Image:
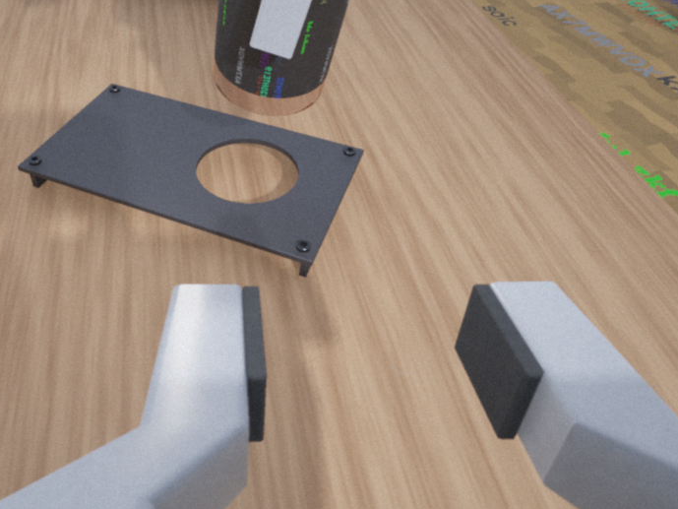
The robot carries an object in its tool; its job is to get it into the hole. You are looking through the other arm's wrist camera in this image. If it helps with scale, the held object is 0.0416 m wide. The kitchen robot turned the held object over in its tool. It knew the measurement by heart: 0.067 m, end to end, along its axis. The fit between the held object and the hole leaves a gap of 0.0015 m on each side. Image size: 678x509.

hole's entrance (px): (247, 168)
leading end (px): (267, 80)
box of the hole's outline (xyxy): [196, 138, 298, 203]
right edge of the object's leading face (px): (316, 86)
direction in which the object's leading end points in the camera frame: [-0.09, 0.54, 0.84]
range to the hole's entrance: 24.8 cm
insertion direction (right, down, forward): [-0.02, 0.69, 0.73]
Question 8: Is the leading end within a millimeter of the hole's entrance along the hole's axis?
no
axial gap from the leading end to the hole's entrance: 44 mm
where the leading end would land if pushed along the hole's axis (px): (260, 172)
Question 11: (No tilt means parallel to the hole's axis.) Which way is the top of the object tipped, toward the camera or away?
toward
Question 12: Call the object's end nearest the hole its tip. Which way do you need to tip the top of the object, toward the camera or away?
away
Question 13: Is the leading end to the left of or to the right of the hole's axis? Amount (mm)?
right, 6 mm
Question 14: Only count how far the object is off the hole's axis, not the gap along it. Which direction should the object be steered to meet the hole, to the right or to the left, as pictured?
It should be steered to the left.
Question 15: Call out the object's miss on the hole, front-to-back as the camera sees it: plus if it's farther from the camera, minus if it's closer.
-2 mm
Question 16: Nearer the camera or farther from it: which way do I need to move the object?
Farther from it.
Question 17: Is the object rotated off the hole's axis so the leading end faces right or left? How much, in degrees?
left, 5°
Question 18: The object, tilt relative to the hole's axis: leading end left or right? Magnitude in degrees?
left, 5°
